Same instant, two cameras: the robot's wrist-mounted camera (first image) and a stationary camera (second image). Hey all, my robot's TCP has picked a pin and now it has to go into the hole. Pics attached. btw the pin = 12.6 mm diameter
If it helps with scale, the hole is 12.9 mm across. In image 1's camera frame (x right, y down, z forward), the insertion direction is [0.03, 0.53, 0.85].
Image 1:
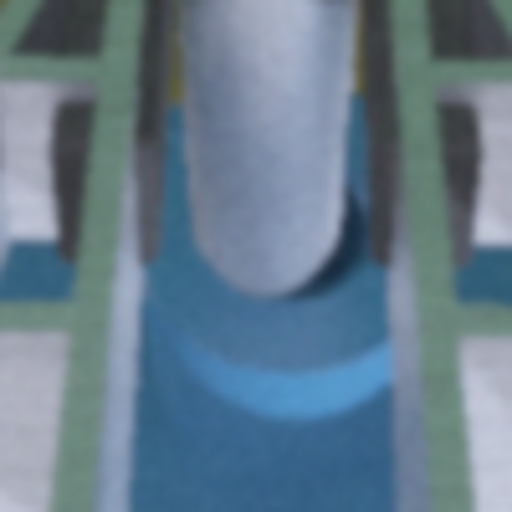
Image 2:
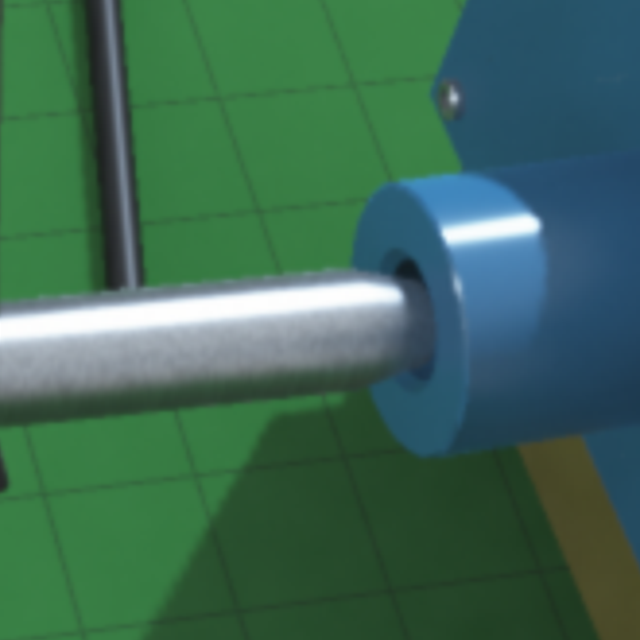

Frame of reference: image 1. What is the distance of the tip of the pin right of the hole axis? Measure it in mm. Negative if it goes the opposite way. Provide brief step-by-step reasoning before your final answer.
Leading end at [265, 252], hole at [293, 221]
Gap along the axis ≈ 0.3 mm
Pushed straight in, it lands at [265, 254]
Its miss has a component of 30.2 px left
Scale that way ≈ 11.22 px/mm
Offset = 30.2 / 11.22 = 2.7 mm
Answer: -2.7

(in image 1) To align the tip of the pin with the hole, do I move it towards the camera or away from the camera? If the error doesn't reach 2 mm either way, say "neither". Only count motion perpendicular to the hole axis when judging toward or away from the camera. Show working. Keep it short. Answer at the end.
Image 1: leading end at [265, 252], hole at [293, 221]
Image 2: leading end at [418, 323], hole at [405, 321]
Let g be the gap along the axis, d the offset away from image 1's camera, and s the offset to the right in image 1
s ≈ -2.7 mm
In image 1 it looks -2.7 mm out along the axis: 0.44 g + 0.9 d + 0.01 s = -2.7
In image 2 it looks -1.3 mm out along the axis: 0.92 g + 0.32 d + 0.23 s = -1.3
Solving: g = 0.4 mm, d = -3.1 mm
Answer: away

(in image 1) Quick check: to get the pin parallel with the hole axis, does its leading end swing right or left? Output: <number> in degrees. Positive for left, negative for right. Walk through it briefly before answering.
Leading end at [265, 252]
30 mm back along its center line: [266, 94]
If it were straight, that would be at [253, 84]
The difference has a component of 12.3 px right
At about 13.08 px/mm, that's 12.3 / 13.08 = 0.9 mm
Its tail end leans asin(0.9 / 30) = 2° that way, so its leading end points left
Answer: -2
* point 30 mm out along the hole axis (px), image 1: [286, 49]
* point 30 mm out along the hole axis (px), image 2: [132, 361]
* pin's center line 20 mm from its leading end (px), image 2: [234, 341]
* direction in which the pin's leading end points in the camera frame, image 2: [0.97, -0.09, 0.22]
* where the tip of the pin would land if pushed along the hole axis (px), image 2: [421, 322]

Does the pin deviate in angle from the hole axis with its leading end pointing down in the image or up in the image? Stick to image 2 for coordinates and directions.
down

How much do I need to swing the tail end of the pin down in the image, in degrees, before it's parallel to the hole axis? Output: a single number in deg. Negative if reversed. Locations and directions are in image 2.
2
